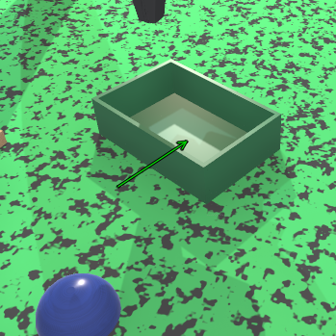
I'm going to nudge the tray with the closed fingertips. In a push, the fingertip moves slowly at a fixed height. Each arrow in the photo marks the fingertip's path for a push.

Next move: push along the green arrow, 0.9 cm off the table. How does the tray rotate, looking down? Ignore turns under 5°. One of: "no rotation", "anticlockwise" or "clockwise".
anticlockwise
